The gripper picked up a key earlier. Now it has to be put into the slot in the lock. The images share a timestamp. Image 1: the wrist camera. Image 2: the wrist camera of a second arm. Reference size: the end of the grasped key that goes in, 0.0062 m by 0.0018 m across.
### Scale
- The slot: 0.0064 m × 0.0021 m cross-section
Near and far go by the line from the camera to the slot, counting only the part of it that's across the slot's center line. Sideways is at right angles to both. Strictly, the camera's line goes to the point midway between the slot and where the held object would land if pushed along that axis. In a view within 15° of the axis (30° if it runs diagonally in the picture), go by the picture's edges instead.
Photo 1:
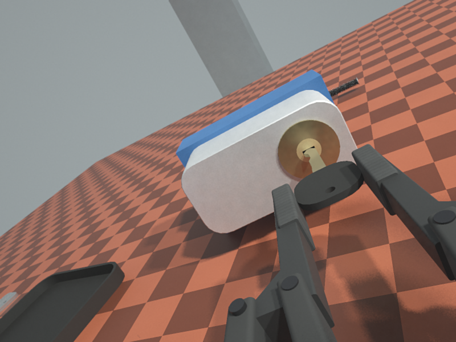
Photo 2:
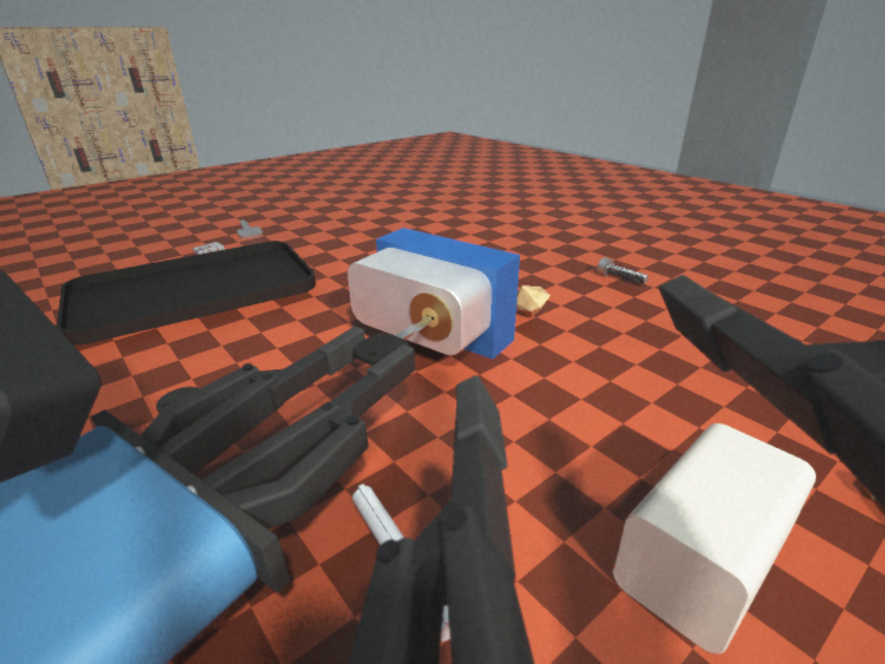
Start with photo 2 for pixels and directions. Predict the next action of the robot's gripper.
It's lined up and straight, so slide it straight in.
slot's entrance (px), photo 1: (308, 150)
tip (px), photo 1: (309, 150)
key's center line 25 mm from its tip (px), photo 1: (318, 168)
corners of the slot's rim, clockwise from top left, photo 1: (302, 151), (314, 145), (315, 149), (303, 155)
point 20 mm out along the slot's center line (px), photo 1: (316, 164)
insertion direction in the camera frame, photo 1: [0.03, -0.35, 0.94]
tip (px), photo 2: (429, 317)
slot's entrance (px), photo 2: (430, 317)
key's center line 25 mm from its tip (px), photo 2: (403, 335)
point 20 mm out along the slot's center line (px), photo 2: (408, 331)
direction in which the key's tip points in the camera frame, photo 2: [0.58, -0.41, 0.70]
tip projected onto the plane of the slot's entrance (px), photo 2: (430, 317)
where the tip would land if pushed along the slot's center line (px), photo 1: (309, 150)
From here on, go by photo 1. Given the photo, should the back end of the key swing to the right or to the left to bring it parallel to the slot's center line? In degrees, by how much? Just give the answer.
0°
